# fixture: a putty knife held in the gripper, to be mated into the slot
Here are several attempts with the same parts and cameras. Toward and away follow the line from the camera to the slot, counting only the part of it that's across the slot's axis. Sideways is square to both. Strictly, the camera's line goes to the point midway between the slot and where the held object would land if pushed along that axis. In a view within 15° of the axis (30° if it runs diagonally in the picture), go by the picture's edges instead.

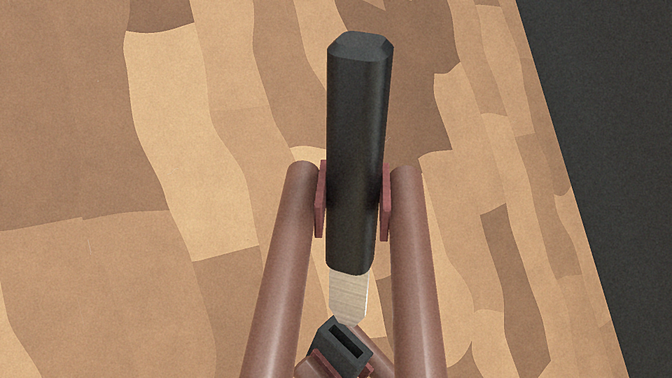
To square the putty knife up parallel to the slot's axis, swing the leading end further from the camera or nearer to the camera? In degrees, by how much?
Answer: further, 4 degrees
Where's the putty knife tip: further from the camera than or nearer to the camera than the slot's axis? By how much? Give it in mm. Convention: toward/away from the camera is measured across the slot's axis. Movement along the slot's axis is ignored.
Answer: further, 1 mm
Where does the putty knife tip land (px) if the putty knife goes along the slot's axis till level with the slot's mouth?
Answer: (340, 335)
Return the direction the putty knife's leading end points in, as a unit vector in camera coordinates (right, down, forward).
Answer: [-0.01, 0.78, 0.63]

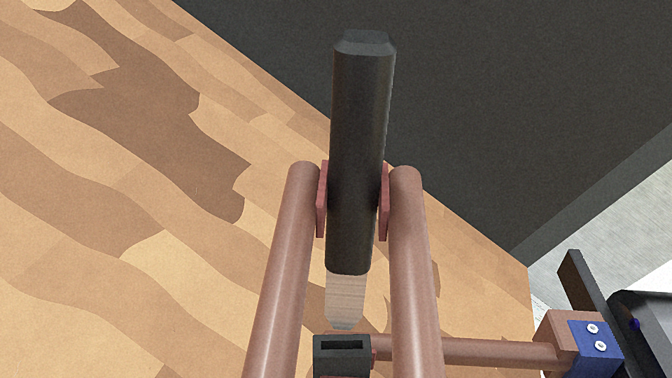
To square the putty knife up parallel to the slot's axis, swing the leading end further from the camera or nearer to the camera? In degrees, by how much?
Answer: further, 2 degrees
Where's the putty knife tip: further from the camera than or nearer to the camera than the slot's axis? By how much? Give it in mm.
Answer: further, 3 mm
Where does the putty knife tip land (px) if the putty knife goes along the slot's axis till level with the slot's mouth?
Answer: (341, 336)
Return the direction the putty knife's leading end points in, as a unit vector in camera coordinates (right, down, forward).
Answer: [-0.04, 0.80, 0.60]

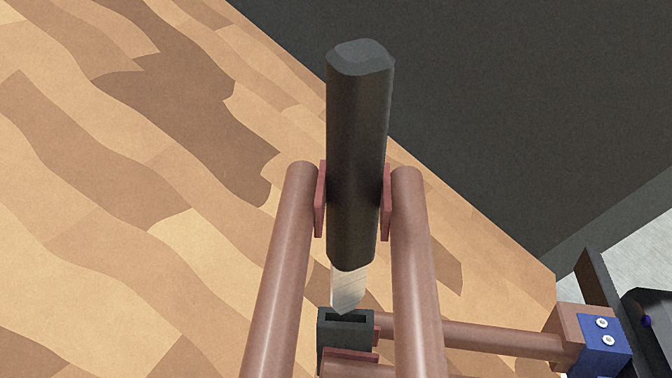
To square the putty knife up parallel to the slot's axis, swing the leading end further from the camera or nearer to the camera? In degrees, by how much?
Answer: nearer, 5 degrees
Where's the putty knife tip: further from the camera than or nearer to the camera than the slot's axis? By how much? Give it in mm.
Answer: further, 2 mm
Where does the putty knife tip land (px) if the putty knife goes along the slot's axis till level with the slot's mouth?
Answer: (347, 312)
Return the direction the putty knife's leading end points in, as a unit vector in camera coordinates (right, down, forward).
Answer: [-0.01, 0.71, 0.70]

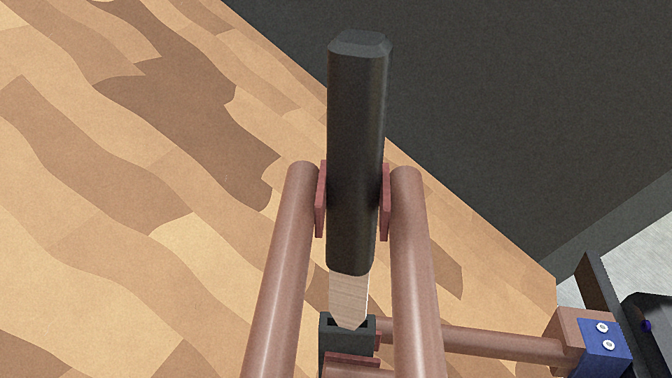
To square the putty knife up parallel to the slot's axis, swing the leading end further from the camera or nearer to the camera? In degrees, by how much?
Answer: further, 1 degree
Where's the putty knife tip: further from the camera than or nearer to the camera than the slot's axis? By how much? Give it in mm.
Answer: nearer, 5 mm
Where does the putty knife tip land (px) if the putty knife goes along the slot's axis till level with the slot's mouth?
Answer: (346, 332)
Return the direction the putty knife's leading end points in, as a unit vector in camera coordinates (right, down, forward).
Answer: [-0.02, 0.79, 0.61]

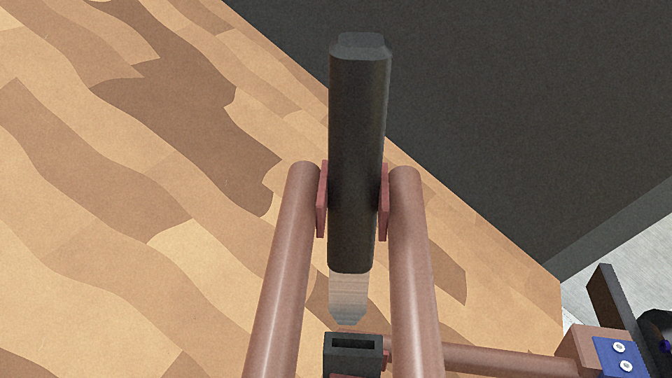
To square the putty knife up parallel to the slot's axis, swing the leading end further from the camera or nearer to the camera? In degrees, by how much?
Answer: 0 degrees
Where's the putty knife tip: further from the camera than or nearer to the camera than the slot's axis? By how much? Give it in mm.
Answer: further, 7 mm
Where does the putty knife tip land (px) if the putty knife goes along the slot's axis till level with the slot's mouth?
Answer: (346, 327)
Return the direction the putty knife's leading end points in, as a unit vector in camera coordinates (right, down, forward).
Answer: [-0.01, 0.78, 0.63]

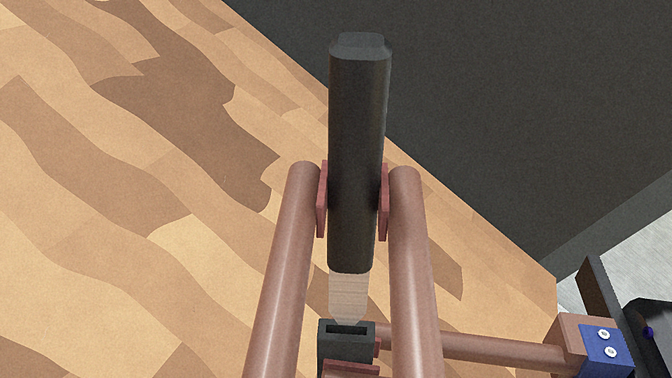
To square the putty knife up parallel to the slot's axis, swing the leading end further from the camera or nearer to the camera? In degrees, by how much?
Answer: 0 degrees
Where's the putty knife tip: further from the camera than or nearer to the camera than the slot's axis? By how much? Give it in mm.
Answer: 0 mm
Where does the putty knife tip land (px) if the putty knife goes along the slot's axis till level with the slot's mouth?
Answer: (346, 329)
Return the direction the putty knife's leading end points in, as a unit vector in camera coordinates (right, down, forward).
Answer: [-0.01, 0.78, 0.63]

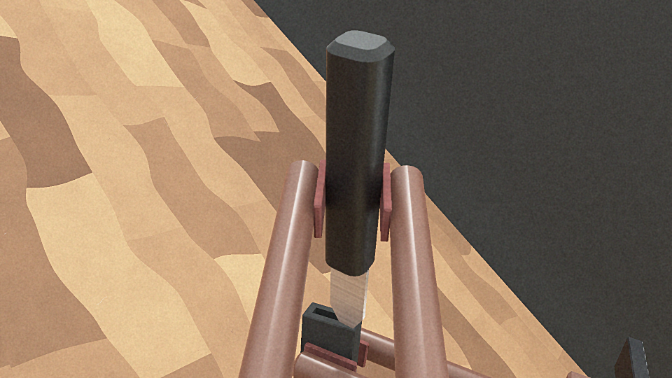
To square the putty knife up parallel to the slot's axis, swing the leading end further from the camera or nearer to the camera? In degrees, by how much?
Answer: nearer, 16 degrees
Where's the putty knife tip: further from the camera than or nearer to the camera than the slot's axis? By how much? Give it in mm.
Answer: nearer, 7 mm
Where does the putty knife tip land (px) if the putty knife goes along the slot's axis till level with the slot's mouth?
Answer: (346, 328)
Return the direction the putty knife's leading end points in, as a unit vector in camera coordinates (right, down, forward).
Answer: [-0.01, 0.78, 0.63]

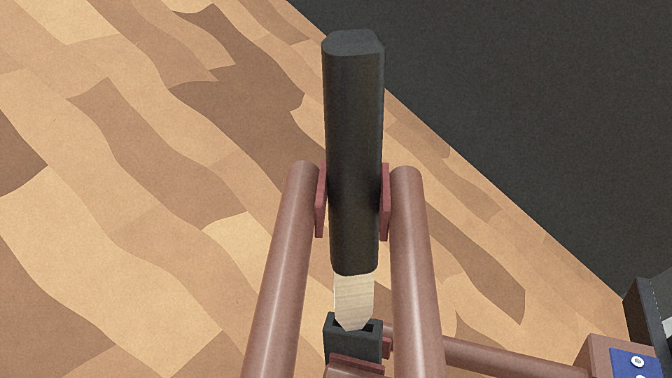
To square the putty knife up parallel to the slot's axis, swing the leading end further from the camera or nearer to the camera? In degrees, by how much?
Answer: 0 degrees
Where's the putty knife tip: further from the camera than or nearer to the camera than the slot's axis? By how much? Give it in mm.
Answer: nearer, 4 mm
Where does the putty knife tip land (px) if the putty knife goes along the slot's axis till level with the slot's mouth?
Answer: (354, 333)
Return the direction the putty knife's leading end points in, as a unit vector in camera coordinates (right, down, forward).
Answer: [0.03, 0.80, 0.60]
